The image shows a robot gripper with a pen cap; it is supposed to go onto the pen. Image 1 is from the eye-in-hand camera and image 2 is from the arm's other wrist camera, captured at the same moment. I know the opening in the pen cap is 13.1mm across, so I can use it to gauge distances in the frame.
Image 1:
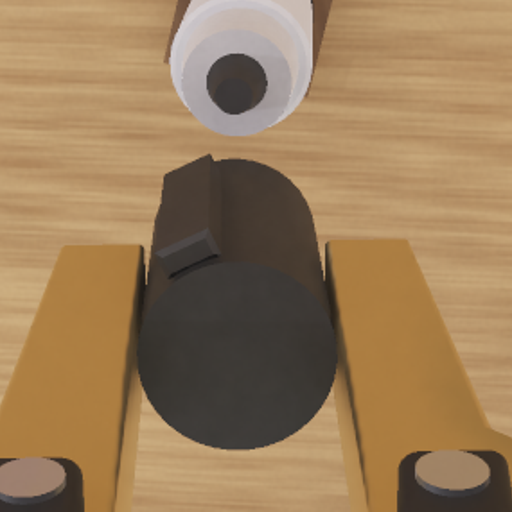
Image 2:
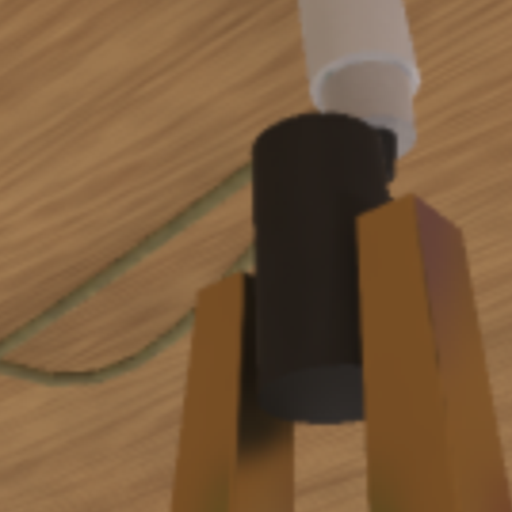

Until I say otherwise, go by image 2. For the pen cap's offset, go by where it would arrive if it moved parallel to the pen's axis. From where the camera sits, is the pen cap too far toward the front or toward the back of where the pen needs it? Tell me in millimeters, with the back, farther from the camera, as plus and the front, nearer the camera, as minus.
-11 mm

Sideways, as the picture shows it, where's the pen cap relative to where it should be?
Too far left

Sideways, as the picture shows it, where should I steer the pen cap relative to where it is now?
Further right

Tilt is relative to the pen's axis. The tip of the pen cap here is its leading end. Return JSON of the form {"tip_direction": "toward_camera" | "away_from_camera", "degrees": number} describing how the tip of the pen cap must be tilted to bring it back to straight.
{"tip_direction": "away_from_camera", "degrees": 2}

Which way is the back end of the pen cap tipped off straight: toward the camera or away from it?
The back end is tipped away from the camera.

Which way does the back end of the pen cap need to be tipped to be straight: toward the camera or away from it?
The back end needs to be tipped toward the camera.

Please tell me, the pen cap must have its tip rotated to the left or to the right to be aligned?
To the left.

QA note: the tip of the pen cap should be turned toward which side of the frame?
Left
